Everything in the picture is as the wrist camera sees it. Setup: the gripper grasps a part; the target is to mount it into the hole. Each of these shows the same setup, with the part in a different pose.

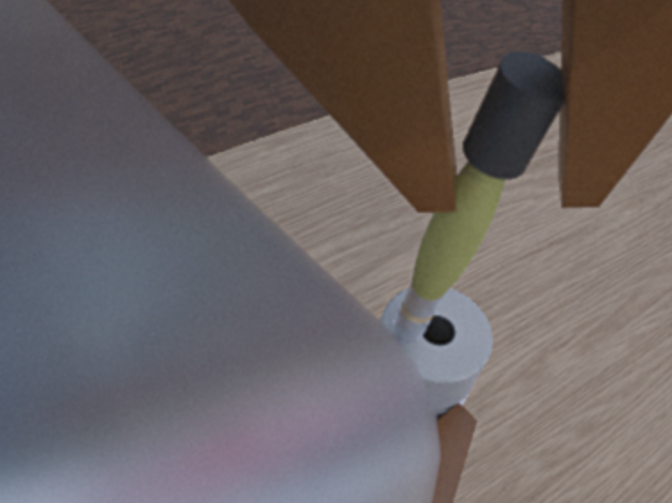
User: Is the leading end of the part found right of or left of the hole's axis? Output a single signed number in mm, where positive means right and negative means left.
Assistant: -5

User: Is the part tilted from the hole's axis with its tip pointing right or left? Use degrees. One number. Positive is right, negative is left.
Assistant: -4

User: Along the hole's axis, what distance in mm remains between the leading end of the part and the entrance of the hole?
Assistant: 0 mm

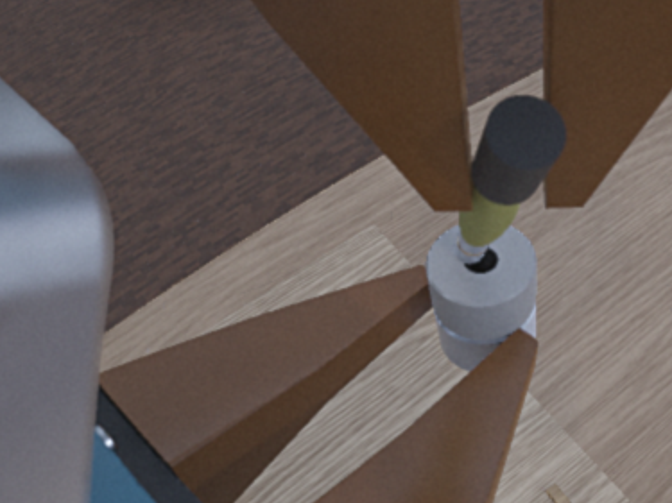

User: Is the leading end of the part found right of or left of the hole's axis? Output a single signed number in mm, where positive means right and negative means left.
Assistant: -2

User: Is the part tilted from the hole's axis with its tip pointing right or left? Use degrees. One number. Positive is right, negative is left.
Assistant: -8

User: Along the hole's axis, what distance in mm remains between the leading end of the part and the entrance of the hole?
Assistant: 1 mm

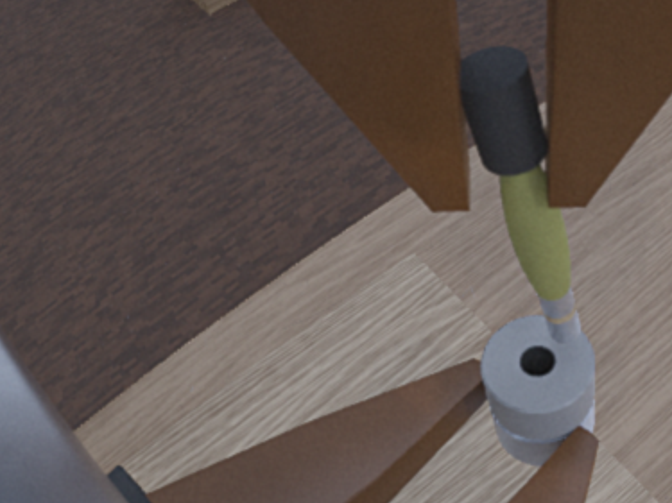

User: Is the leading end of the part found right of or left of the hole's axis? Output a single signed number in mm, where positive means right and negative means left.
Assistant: 5

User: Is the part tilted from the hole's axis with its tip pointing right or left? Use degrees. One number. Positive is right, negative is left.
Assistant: 7

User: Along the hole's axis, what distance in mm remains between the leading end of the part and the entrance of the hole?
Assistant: 4 mm

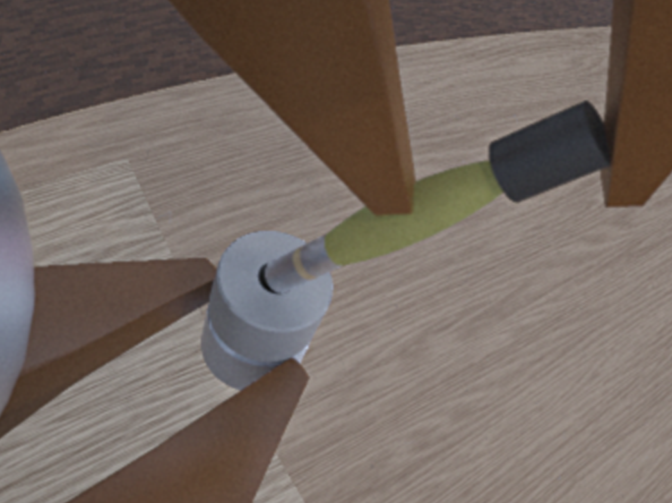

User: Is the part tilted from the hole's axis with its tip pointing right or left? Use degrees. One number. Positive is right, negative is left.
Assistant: -31

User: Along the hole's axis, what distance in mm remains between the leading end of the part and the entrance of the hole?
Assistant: 4 mm

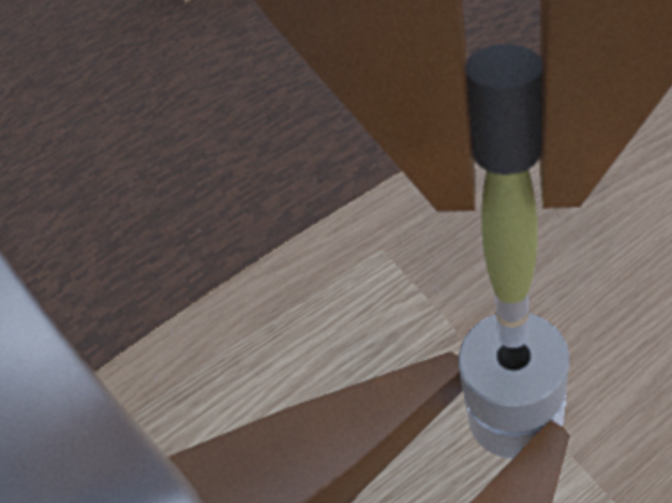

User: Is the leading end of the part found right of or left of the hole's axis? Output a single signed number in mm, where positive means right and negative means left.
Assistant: 0

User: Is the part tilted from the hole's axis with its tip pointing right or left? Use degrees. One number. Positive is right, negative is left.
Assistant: 0

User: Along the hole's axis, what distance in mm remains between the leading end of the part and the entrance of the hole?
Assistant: 7 mm

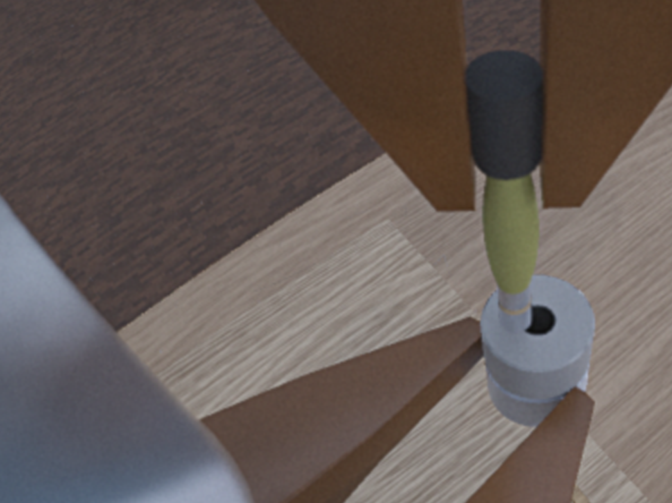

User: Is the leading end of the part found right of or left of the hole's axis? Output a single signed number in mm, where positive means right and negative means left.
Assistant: -4

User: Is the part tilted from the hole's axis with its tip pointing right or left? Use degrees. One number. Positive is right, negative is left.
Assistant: 0

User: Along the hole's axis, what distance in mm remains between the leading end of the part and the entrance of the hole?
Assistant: 0 mm
